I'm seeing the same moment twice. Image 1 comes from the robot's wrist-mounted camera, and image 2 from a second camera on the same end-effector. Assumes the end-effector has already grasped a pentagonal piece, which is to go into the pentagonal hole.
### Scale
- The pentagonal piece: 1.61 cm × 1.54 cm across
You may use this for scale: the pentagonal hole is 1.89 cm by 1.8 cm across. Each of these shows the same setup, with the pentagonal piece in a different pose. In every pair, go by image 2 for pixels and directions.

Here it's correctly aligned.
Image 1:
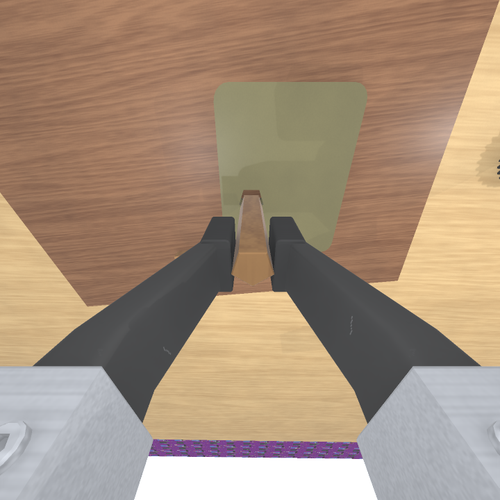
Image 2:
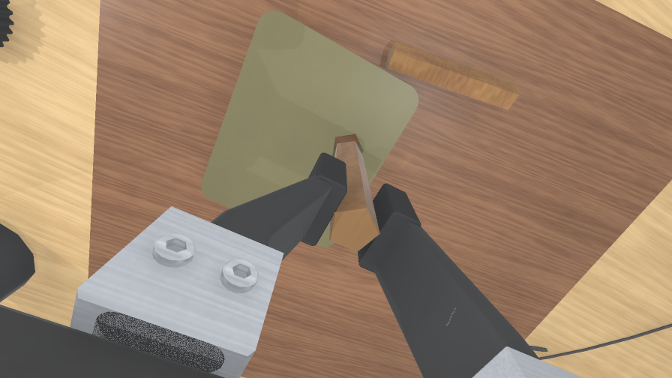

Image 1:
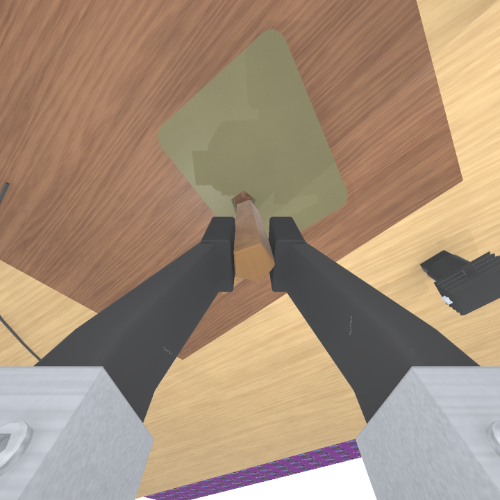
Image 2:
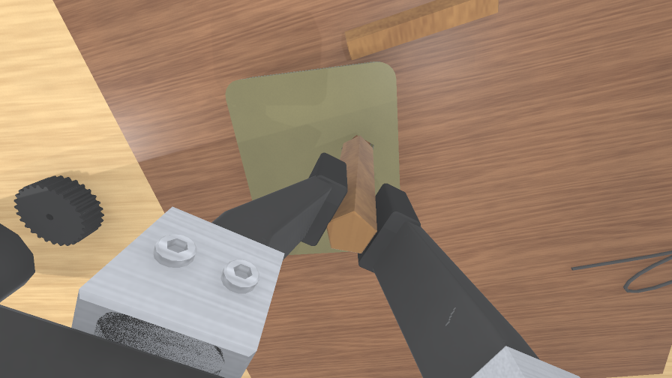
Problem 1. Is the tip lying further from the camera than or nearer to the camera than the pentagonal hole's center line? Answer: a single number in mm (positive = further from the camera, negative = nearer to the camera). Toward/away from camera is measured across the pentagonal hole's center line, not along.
-3.6
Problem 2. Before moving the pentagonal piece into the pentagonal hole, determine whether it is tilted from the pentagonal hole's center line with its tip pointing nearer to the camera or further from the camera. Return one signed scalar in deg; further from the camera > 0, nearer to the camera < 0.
-2
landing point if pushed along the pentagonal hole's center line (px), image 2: (357, 145)
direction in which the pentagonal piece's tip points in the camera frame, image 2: [0.09, -0.45, 0.89]

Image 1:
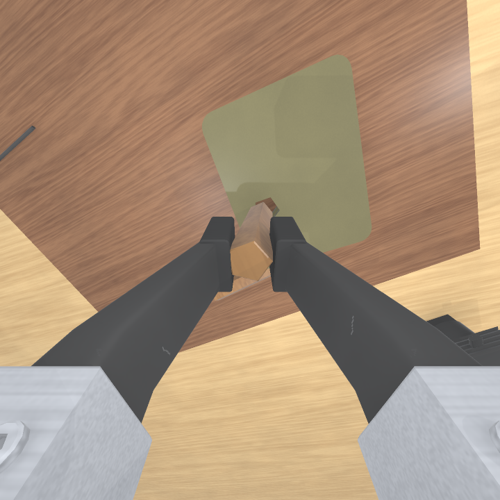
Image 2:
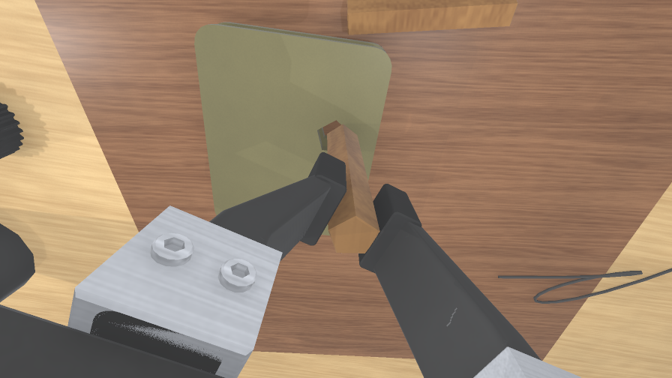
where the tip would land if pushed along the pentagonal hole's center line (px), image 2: (341, 138)
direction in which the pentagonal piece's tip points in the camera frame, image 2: [-0.03, -0.54, 0.84]

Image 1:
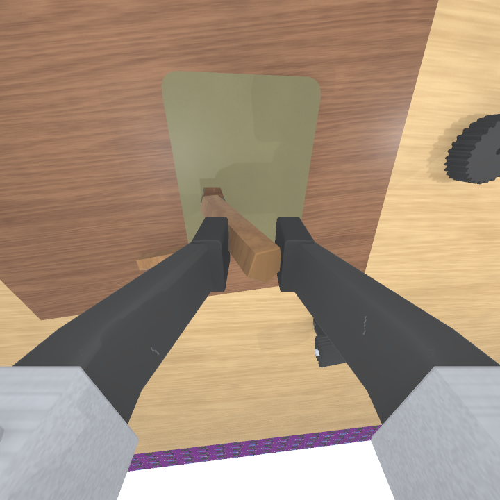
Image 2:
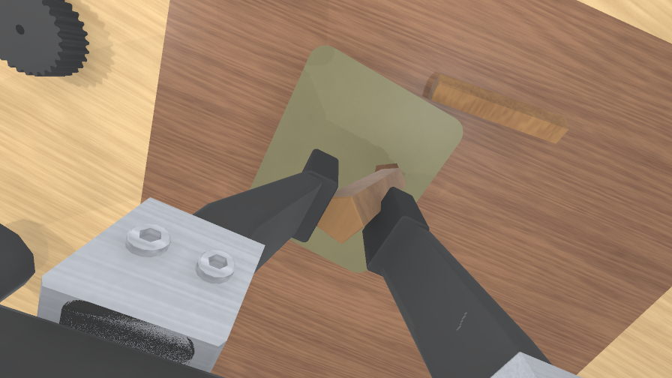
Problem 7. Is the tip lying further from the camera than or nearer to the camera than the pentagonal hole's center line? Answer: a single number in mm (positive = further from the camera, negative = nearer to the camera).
-1.1
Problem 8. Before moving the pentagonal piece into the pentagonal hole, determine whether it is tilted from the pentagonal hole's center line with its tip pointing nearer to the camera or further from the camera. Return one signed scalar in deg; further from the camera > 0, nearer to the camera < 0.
+14
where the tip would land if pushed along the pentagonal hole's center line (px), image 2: (390, 175)
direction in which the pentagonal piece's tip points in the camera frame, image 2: [0.38, -0.17, 0.91]
